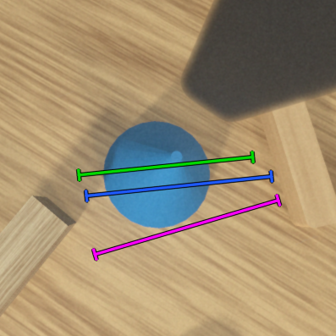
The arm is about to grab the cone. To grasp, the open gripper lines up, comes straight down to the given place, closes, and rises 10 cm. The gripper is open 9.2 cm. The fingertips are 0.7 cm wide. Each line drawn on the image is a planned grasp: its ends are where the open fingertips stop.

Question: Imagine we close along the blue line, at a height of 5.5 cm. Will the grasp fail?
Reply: Yes
